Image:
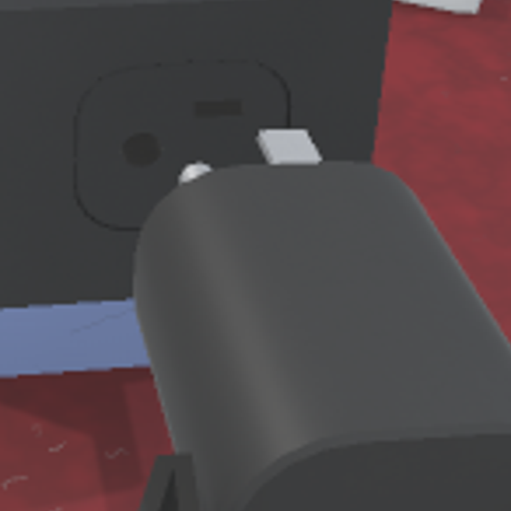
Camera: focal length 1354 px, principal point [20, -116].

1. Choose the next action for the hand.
Move the held charger 6.1 mm left and 1.6 mm farther from the camera. Then push it straight in.
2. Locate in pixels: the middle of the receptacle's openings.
[182, 147]
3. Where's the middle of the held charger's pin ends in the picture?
[238, 174]
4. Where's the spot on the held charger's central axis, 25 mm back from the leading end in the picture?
[293, 297]
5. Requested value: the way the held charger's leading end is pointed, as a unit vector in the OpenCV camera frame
[-0.11, -0.39, 0.91]
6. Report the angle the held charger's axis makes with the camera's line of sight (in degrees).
38
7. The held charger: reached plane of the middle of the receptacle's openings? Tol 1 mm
no
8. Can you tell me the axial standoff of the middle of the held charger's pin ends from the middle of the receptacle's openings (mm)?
11.6
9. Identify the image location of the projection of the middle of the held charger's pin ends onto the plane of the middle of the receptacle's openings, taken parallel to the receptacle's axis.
[219, 124]
